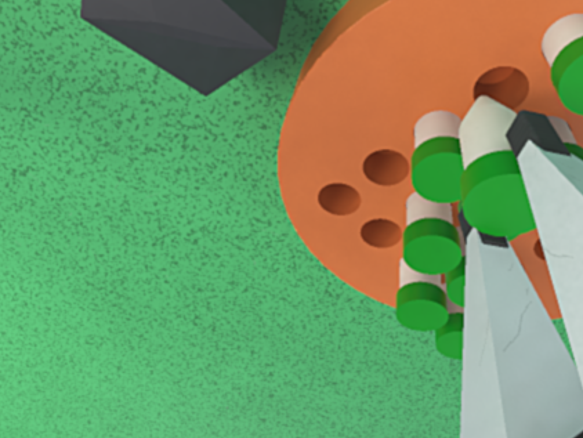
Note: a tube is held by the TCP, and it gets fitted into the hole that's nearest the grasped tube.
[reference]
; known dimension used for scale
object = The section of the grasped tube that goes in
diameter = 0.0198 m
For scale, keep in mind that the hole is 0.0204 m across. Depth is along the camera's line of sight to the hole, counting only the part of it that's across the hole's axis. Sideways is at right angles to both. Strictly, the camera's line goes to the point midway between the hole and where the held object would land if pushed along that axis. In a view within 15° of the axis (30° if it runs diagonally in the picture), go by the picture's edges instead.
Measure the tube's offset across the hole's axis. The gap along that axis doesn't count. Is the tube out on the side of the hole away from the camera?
No

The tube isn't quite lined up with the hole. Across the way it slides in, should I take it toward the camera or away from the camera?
away

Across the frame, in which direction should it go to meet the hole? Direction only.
right

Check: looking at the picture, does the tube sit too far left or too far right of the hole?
Too far left

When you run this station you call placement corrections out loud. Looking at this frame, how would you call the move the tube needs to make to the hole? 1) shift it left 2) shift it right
2
